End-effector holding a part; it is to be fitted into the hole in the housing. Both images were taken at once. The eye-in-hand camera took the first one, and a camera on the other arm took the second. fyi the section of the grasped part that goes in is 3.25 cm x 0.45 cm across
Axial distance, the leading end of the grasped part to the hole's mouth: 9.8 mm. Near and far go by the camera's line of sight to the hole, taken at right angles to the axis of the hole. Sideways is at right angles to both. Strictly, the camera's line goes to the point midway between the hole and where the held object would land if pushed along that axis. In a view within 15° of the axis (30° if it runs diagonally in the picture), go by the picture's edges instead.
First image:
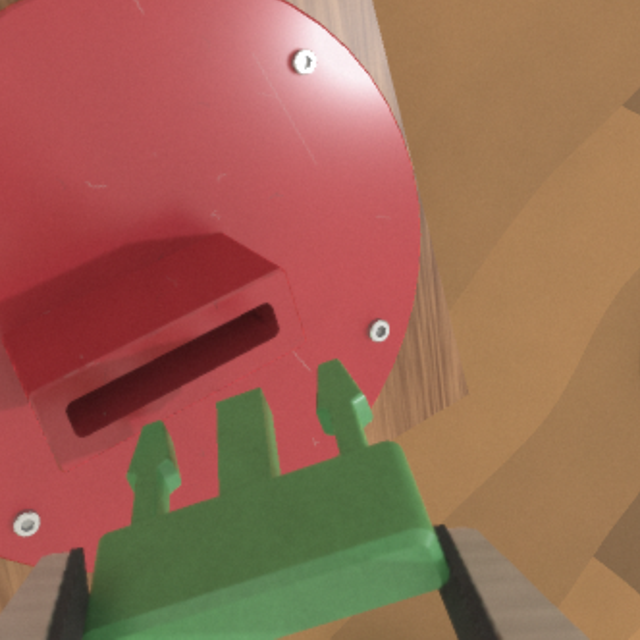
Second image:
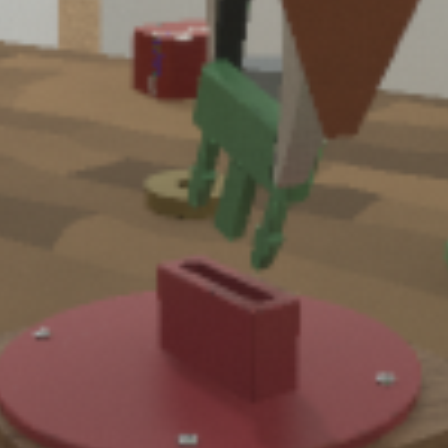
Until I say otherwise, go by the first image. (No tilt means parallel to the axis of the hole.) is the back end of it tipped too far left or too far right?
left
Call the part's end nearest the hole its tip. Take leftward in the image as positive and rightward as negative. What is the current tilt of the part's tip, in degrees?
-21.3°
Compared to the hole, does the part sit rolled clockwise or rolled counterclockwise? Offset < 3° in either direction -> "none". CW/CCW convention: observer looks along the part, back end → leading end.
Counterclockwise
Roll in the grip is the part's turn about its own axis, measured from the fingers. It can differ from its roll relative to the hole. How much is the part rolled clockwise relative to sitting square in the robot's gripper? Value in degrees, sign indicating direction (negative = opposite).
-17.0
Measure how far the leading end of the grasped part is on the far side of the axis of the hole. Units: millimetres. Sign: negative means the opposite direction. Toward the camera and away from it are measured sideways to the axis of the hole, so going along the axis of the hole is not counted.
+6
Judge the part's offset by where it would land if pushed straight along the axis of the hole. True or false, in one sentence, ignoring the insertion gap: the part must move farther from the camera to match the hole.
False, it must not move farther from the camera.
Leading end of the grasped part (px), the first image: (244, 406)
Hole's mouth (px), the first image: (177, 368)
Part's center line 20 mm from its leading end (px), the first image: (252, 503)
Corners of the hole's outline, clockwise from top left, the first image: (62, 405), (270, 299), (281, 333), (77, 441)
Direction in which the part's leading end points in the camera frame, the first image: [0.02, -0.29, 0.96]
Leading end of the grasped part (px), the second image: (228, 233)
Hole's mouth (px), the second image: (224, 280)
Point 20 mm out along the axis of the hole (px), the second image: (224, 198)
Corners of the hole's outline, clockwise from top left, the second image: (176, 264), (196, 260), (278, 297), (256, 303)
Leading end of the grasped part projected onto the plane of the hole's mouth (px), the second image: (227, 271)
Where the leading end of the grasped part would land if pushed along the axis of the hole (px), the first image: (215, 377)
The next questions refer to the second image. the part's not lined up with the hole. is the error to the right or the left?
to the right
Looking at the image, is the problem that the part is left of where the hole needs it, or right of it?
It's right of it.
